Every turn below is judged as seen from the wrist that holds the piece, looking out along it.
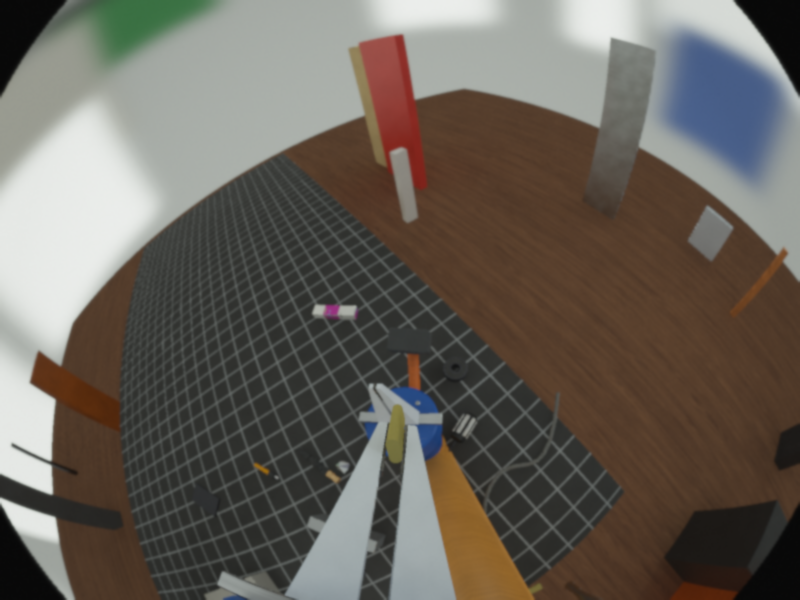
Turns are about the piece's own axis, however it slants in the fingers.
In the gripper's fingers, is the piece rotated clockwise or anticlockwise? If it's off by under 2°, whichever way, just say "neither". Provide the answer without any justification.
Anticlockwise
